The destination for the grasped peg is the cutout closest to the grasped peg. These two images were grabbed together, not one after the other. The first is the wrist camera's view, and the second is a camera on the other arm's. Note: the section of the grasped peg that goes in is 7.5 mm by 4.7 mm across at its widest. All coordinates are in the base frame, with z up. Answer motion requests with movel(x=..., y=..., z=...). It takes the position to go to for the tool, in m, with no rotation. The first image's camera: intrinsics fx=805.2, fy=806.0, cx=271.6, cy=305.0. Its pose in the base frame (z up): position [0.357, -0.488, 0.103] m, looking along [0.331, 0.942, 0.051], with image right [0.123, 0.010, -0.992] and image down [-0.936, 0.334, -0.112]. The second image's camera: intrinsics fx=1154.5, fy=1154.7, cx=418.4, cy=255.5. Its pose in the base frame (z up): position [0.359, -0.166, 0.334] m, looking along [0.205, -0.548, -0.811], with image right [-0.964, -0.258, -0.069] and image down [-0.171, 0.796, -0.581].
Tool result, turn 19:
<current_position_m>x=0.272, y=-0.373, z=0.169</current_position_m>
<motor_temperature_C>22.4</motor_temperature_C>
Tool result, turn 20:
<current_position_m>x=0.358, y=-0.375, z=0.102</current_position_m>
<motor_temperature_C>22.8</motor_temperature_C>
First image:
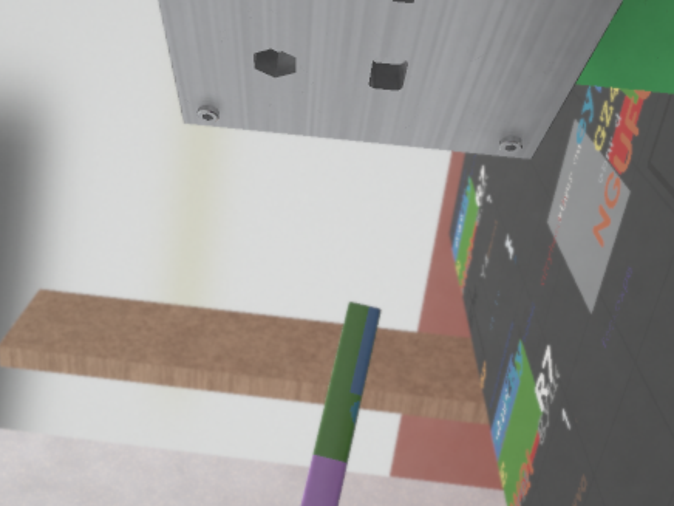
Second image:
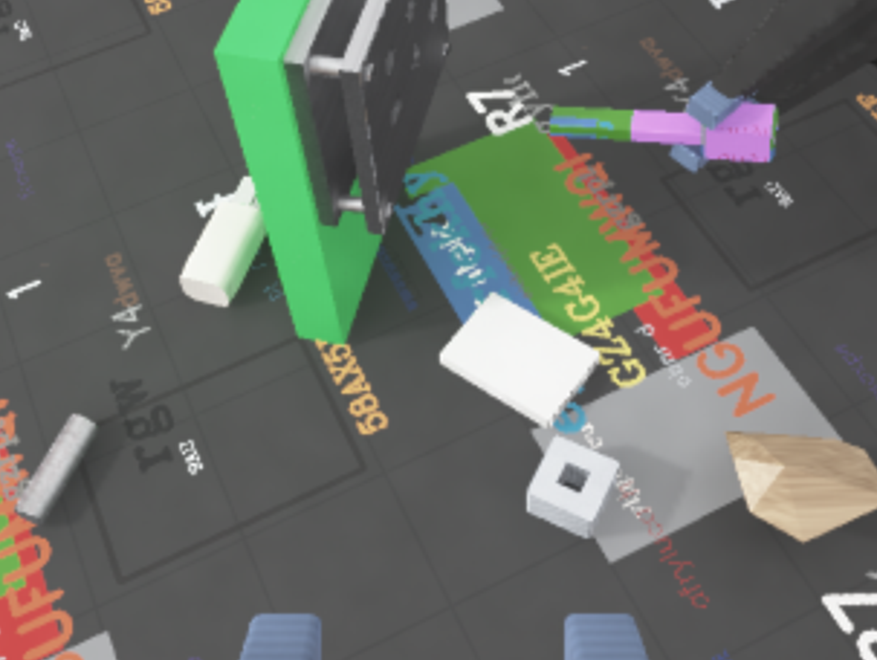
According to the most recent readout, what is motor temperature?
22.8 C
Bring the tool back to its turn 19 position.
movel(x=0.272, y=-0.373, z=0.169)
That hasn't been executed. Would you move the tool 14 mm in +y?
movel(x=0.358, y=-0.361, z=0.102)
